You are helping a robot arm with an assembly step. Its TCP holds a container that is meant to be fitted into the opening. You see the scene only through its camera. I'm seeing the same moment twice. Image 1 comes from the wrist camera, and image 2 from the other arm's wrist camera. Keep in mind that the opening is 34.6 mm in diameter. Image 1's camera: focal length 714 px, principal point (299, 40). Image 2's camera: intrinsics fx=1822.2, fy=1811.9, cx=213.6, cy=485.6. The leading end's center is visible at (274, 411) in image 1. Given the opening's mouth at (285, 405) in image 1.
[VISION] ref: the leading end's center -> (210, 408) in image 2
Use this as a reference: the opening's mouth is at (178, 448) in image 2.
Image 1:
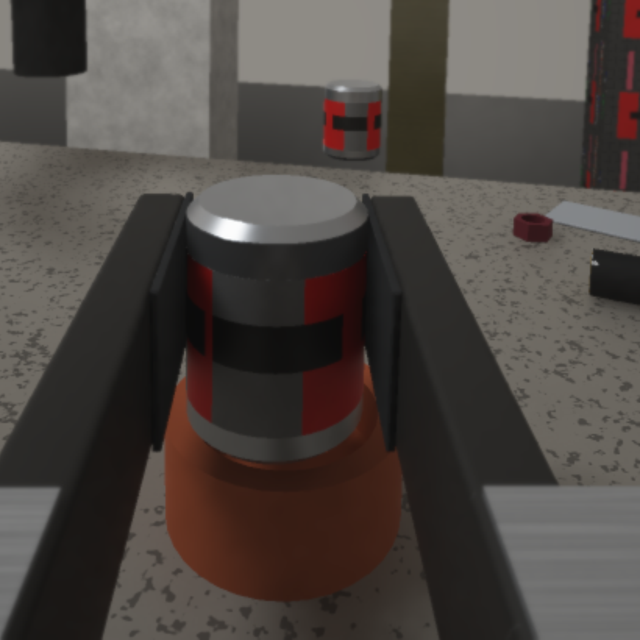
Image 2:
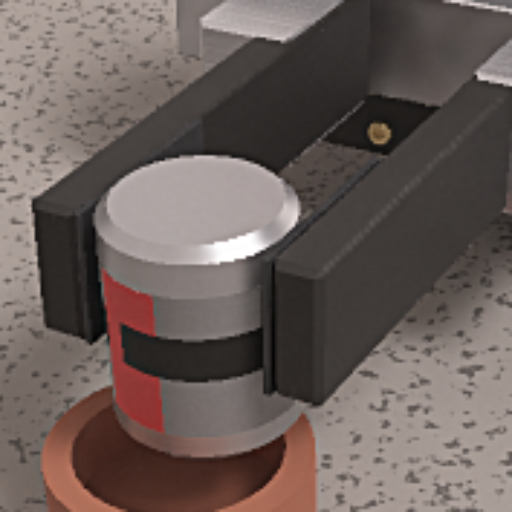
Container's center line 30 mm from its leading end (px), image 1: (277, 247)
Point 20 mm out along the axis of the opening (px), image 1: (286, 303)
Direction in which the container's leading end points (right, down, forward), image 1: [-0.02, 0.99, 0.10]
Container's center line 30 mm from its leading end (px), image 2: (199, 249)
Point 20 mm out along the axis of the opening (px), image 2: (169, 345)
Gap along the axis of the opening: 3.7 mm
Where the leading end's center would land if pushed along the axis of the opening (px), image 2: (211, 426)
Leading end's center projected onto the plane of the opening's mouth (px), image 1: (274, 431)
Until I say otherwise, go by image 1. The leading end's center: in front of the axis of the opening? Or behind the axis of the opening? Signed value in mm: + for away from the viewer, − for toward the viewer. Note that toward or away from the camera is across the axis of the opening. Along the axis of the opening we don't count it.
-7.4
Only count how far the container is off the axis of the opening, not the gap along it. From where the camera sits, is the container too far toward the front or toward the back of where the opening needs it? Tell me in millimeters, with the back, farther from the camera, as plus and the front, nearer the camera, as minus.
-7.4 mm
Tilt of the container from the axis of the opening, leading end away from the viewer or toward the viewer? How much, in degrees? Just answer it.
0.0°
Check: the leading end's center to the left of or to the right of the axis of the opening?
Left
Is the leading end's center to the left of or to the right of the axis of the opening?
Left
